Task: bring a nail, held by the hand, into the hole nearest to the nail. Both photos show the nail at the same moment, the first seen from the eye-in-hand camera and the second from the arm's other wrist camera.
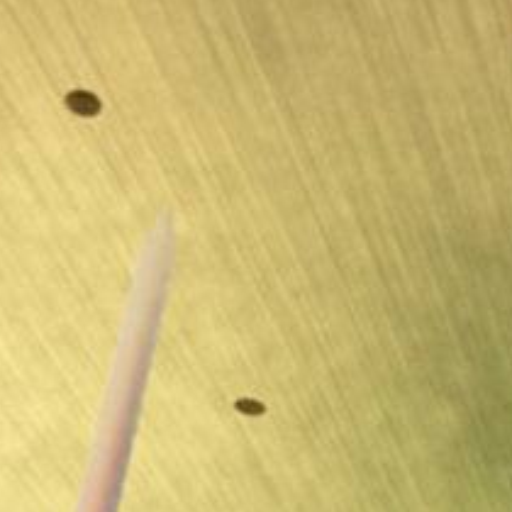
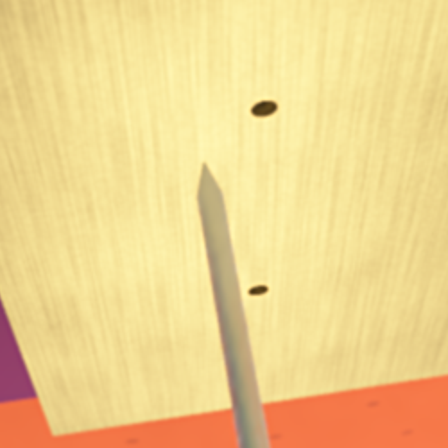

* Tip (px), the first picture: (169, 205)
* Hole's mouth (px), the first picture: (83, 103)
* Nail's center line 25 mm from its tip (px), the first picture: (108, 464)
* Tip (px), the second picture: (204, 163)
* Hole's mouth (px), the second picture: (264, 108)
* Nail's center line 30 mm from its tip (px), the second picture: (246, 403)
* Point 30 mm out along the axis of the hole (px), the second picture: (314, 329)
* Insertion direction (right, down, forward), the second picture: [-0.16, -0.86, 0.49]
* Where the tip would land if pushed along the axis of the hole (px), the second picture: (191, 97)
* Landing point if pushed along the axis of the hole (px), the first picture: (191, 124)

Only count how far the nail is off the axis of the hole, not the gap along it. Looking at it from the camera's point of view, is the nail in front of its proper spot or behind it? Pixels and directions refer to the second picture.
front

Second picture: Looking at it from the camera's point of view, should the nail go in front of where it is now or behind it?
behind

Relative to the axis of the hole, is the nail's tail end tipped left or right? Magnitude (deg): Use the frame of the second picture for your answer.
0°

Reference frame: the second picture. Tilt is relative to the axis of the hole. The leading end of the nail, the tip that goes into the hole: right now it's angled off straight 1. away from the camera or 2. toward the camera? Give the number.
1

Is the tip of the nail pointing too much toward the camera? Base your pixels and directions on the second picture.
No

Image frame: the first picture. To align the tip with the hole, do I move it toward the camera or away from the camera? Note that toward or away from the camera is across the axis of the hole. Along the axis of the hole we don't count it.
Away

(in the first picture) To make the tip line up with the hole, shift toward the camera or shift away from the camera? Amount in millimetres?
Away, 1.4 mm
